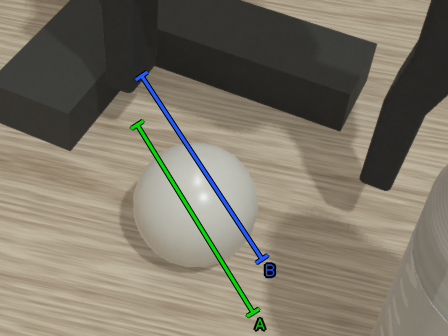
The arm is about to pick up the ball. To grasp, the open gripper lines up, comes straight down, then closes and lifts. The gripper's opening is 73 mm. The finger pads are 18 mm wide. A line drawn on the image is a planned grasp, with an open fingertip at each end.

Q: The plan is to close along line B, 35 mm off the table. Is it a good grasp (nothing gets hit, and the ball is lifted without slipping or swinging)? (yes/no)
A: no
